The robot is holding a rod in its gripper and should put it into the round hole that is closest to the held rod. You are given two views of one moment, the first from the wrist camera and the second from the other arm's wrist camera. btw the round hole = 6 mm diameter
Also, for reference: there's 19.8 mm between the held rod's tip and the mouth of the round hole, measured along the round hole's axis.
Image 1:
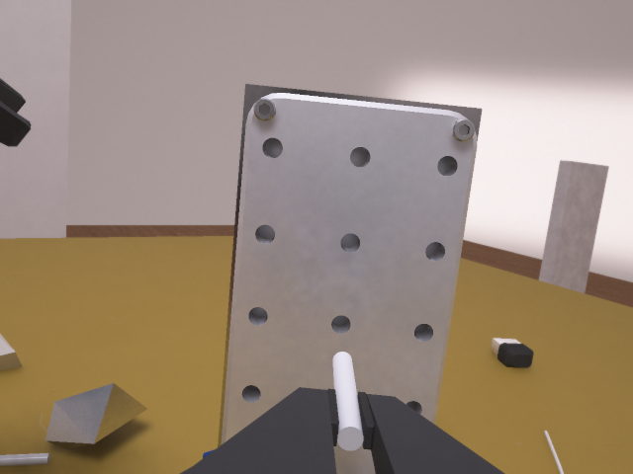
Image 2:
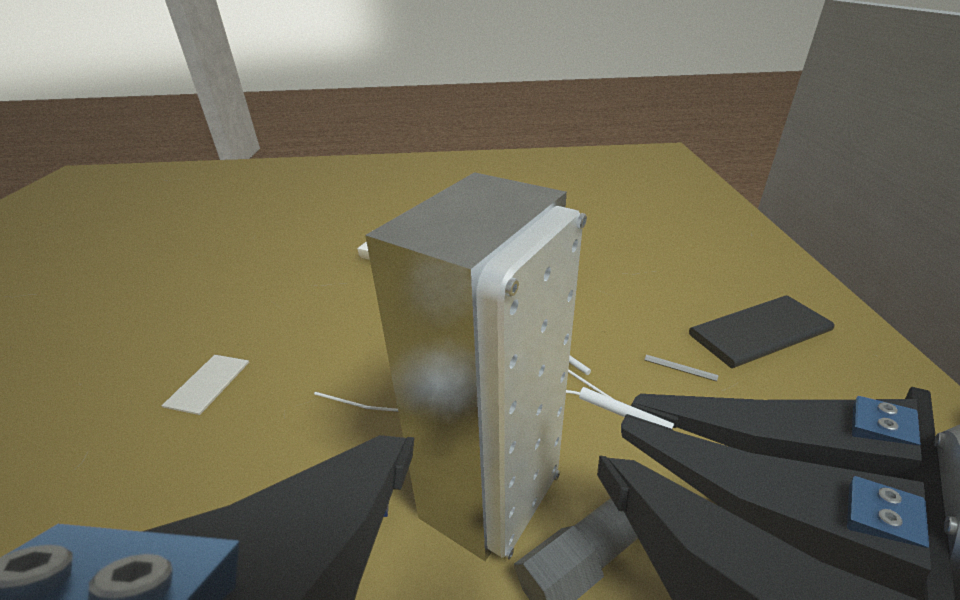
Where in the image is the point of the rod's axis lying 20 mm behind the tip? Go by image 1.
[345, 394]
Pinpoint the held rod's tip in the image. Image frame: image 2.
[581, 392]
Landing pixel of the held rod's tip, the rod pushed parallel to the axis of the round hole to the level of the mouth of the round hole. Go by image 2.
[541, 376]
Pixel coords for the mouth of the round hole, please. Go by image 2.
[541, 370]
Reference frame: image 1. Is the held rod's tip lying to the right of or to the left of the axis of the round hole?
Left
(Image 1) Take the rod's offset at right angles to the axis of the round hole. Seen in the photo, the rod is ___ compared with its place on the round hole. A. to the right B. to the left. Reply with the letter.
B
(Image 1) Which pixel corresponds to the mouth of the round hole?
[341, 324]
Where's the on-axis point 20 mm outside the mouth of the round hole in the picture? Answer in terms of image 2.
[582, 387]
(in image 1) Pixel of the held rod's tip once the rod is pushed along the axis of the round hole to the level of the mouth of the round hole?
[339, 335]
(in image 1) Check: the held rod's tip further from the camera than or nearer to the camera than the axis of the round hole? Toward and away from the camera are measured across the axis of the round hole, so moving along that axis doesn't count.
Further
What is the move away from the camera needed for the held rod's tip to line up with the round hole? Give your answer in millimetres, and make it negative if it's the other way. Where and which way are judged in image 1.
-3.4
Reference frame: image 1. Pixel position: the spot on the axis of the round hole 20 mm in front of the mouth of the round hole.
[343, 349]
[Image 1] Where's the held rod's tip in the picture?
[342, 360]
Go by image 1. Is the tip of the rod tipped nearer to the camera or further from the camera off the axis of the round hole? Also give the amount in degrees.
0°
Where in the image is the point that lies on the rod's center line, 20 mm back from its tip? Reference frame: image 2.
[626, 411]
